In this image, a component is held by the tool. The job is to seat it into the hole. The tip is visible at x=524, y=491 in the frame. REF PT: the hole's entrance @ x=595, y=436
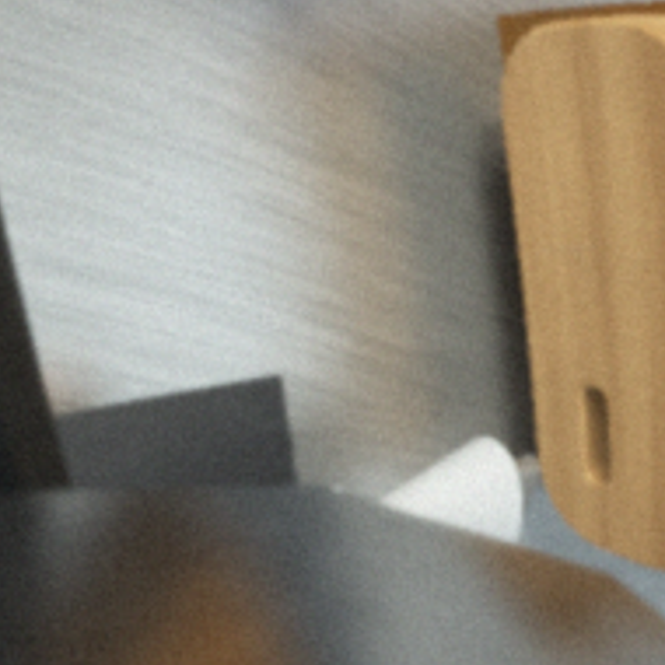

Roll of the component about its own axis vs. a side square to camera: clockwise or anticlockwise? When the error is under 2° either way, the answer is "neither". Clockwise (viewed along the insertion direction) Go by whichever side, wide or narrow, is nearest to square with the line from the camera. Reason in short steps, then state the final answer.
Across its tip, its midline runs from x=518, y=484 to x=531, y=499
Square to the camera, that would run from x=520, y=481 to x=528, y=501
So it's rolled about 32° anticlockwise
=> Anticlockwise
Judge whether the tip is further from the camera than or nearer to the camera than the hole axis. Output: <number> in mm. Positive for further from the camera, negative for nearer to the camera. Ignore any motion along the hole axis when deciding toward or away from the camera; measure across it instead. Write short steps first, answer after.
Tip at x=524, y=491, hole at x=595, y=436
Gap along the axis ≈ 10.9 mm
Pushed straight in, it lands at x=582, y=461
Its miss has a component of 22.9 px further from the camera
Scale that way ≈ 5.57 px/mm
Offset = 22.9 / 5.57 = 4.1 mm
=> 4.1
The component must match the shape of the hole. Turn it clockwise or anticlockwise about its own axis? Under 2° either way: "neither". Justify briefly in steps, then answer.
Across its tip, its midline runs from x=518, y=484 to x=531, y=499
Matched to the hole, that would run from x=517, y=488 to x=531, y=494
So it's rolled about 27° clockwise
=> Anticlockwise
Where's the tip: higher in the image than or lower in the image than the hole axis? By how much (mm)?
2.0 mm lower
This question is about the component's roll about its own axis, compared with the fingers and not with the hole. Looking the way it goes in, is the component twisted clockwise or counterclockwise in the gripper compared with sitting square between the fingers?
It's twisted clockwise in the gripper.
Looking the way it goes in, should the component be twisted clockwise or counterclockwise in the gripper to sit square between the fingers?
It should be twisted counterclockwise in the gripper.
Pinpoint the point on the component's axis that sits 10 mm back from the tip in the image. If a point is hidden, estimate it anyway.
x=457, y=517
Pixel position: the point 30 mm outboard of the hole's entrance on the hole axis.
x=415, y=528
